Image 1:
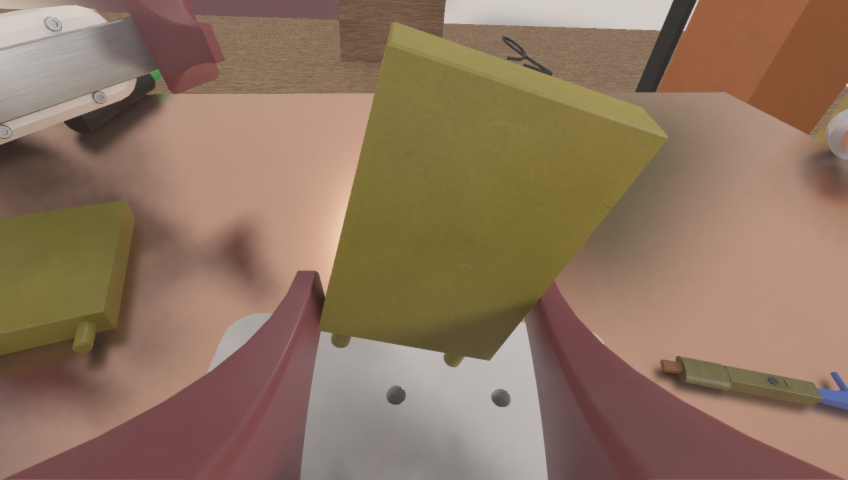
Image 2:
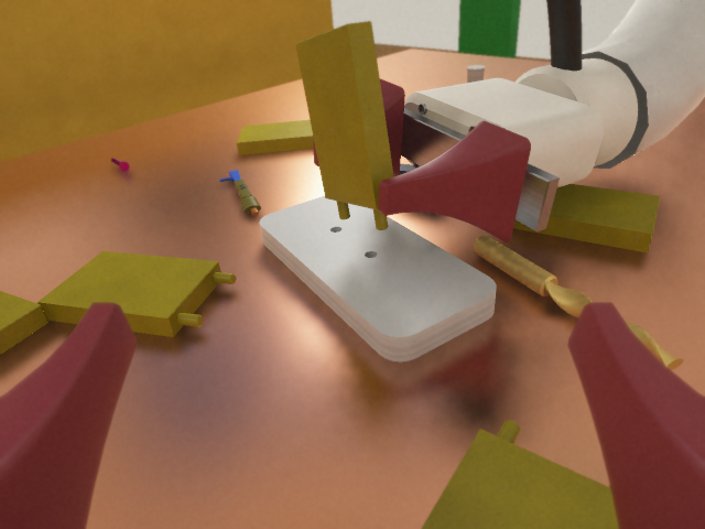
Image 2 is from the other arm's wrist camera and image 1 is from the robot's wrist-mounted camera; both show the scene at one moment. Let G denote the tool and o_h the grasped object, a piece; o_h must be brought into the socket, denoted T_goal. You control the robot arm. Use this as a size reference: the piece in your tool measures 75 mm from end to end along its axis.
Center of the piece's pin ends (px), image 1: [397, 350]
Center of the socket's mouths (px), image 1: [448, 396]
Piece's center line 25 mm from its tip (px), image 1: [426, 292]
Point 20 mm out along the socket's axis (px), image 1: [457, 356]
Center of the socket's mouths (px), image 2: [352, 241]
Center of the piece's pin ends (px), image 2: [362, 223]
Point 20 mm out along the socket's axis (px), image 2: [349, 202]
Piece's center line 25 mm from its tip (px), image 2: [352, 164]
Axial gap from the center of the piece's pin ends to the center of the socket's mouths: 16.8 mm
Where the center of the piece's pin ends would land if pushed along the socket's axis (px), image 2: [365, 257]
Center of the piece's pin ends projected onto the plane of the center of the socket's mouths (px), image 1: [395, 384]
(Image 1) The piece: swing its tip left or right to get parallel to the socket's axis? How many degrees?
14° right
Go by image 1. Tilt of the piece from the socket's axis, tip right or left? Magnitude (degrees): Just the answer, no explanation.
14° left
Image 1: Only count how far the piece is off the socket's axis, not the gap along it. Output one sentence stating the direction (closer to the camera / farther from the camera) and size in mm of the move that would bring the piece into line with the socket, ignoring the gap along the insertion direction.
Move it 1.1 mm closer to the camera.
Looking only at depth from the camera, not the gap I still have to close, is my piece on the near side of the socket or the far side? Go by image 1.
It's on the far side.
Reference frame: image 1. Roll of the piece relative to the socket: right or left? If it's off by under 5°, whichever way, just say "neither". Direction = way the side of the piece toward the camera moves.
neither
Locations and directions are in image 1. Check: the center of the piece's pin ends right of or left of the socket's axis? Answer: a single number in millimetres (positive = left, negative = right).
15.7
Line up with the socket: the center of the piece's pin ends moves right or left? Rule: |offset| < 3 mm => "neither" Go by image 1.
Right
